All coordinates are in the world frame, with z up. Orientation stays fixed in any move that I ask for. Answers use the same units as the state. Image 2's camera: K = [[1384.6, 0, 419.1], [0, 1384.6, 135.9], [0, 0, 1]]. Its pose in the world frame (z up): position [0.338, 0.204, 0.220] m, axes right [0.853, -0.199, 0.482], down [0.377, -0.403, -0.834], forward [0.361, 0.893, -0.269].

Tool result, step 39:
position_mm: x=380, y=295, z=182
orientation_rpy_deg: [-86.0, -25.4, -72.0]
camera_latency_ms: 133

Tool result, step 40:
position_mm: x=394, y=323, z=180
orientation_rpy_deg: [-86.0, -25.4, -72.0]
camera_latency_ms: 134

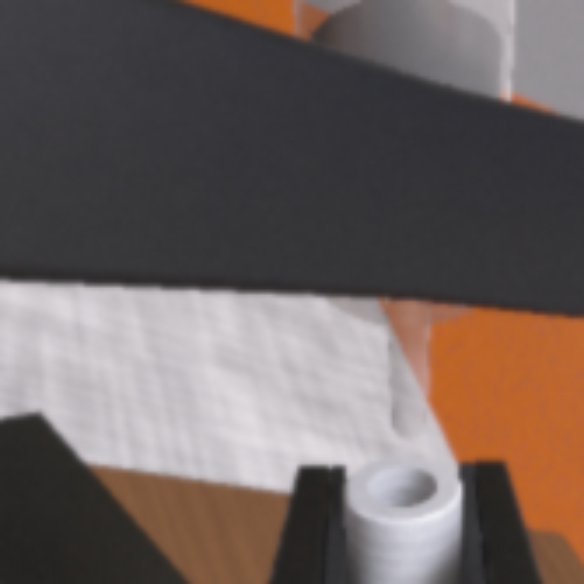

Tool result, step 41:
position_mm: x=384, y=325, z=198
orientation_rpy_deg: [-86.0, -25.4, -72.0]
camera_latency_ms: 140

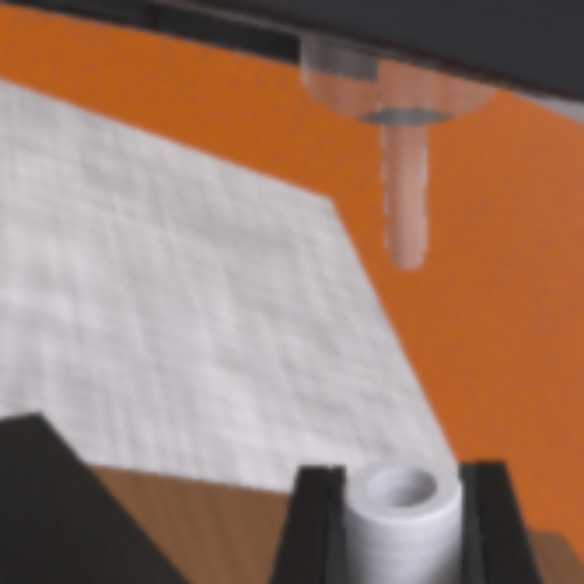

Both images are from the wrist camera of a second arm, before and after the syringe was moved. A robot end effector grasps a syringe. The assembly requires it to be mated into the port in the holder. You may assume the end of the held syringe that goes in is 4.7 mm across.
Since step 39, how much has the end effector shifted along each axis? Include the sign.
x=4, y=30, z=16
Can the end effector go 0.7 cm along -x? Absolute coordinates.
x=377, y=325, z=198
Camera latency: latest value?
140 ms
